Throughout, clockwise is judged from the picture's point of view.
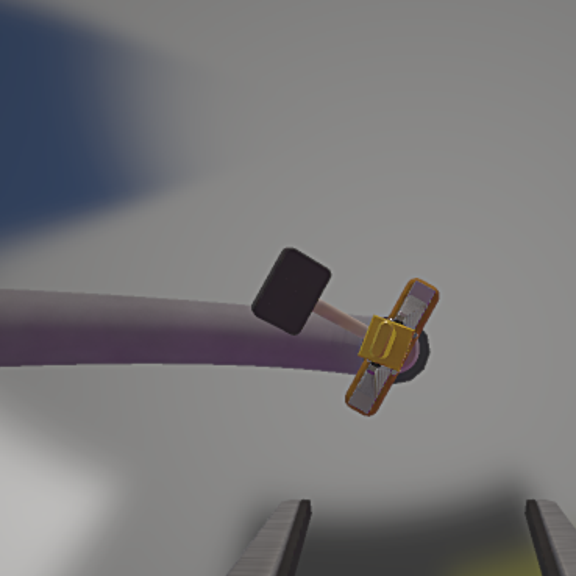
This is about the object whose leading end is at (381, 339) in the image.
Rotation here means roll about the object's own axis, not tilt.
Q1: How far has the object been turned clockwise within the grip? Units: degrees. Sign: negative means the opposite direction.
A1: -8.0

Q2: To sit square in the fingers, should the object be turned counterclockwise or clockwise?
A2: Clockwise
